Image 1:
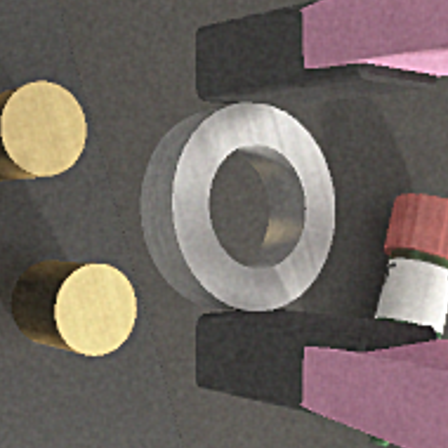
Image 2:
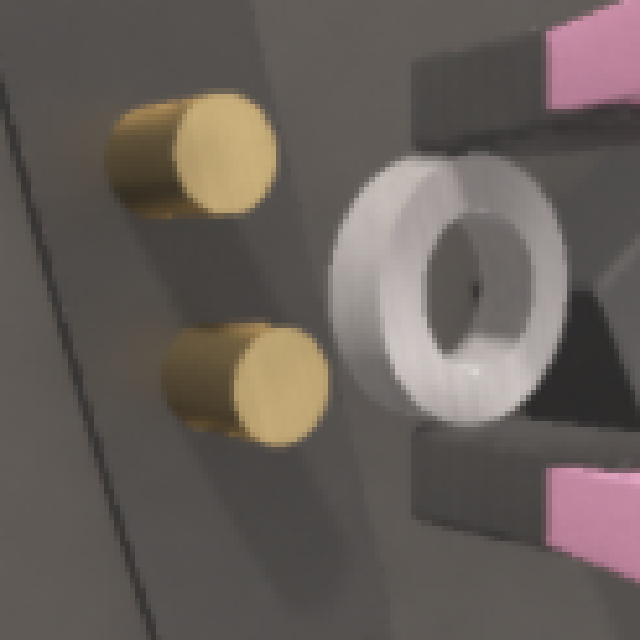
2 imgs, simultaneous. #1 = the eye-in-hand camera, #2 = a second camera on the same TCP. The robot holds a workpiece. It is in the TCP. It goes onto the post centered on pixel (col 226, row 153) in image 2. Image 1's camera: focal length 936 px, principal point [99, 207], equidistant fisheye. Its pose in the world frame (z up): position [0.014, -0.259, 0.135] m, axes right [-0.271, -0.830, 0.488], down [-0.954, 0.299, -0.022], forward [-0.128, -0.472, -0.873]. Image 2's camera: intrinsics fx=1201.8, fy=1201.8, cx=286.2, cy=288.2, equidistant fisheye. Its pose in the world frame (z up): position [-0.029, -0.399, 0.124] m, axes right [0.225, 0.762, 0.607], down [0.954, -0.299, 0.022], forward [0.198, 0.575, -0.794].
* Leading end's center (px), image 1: [223, 209]
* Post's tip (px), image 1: [96, 309]
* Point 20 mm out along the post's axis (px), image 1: [169, 320]
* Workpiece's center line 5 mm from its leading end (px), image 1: [249, 207]
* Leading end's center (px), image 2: [427, 286]
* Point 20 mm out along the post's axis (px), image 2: [339, 139]
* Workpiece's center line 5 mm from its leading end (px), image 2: [466, 289]
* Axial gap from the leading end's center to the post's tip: 32.6 mm
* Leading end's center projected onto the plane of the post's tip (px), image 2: [227, 280]
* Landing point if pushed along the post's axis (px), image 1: [93, 213]
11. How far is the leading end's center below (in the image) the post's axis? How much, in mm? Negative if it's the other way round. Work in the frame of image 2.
14.5
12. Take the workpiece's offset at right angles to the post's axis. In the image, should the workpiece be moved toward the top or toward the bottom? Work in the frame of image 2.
Top
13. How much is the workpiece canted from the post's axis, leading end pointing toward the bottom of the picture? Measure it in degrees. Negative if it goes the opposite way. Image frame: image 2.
-2
